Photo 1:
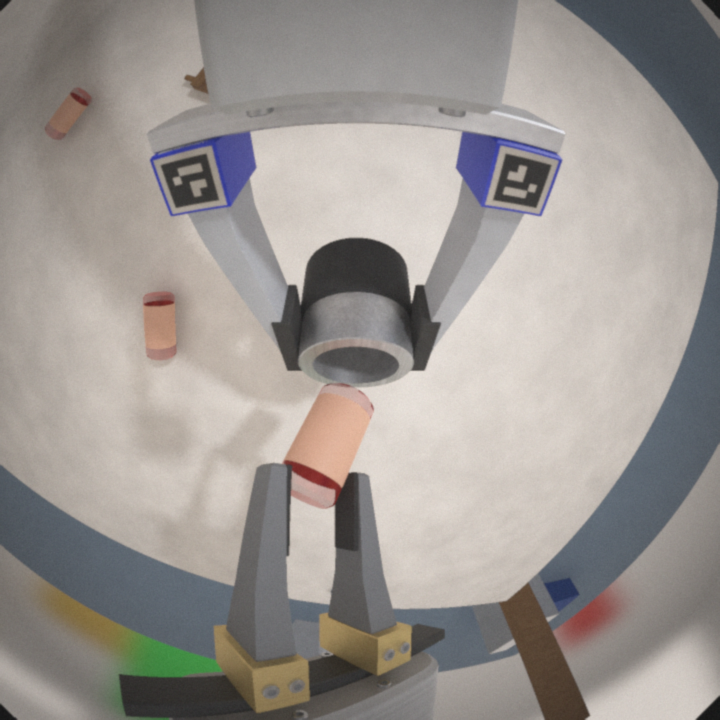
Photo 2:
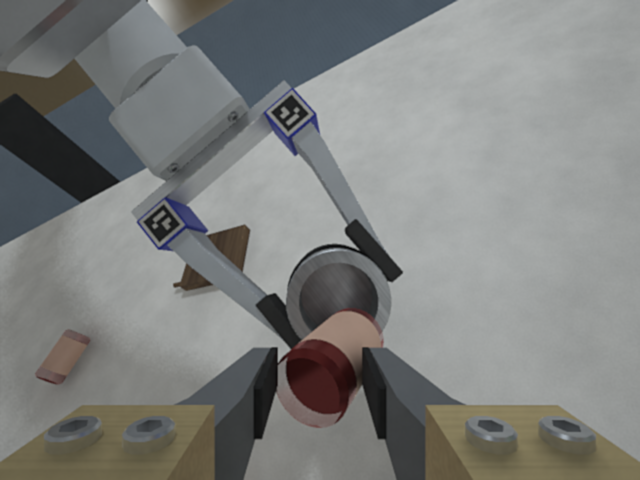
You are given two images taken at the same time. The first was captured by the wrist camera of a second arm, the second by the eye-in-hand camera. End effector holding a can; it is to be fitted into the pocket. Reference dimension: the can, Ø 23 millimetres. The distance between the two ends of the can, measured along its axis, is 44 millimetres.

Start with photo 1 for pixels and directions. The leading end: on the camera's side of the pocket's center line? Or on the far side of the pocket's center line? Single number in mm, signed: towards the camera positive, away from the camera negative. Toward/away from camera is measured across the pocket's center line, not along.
-13
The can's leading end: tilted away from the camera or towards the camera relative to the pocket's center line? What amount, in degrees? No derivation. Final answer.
away, 11°
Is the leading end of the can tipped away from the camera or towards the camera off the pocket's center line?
away
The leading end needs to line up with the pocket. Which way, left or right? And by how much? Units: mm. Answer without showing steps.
right, 3 mm
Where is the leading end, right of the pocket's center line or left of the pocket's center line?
left
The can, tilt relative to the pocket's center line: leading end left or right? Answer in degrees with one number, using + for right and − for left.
21
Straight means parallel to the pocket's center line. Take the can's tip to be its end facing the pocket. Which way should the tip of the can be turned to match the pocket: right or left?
Left
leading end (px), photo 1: (348, 397)
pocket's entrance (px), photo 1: (355, 367)
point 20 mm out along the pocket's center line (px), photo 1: (355, 418)
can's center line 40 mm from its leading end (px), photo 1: (306, 486)
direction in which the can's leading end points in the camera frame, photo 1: [0.36, -0.73, 0.58]
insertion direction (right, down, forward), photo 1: [0.01, -0.89, 0.45]
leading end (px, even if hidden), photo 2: (355, 335)
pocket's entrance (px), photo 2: (338, 302)
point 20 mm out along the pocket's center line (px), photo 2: (341, 312)
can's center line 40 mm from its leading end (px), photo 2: (313, 384)
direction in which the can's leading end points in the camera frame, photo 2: [0.39, -0.10, 0.91]
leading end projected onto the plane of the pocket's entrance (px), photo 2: (353, 330)
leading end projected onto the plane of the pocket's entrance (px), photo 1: (349, 380)
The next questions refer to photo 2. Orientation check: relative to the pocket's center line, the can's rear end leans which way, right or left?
left
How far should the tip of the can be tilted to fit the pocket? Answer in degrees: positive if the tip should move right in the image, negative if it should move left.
-23°
